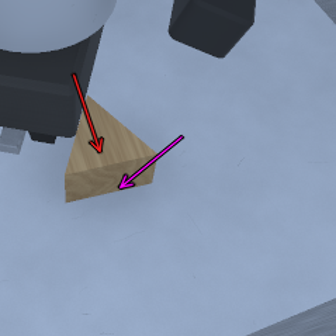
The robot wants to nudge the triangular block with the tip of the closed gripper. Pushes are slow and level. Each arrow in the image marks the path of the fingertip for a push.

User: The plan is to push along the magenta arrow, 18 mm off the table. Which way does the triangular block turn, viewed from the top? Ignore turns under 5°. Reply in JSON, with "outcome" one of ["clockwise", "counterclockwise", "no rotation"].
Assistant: {"outcome": "clockwise"}
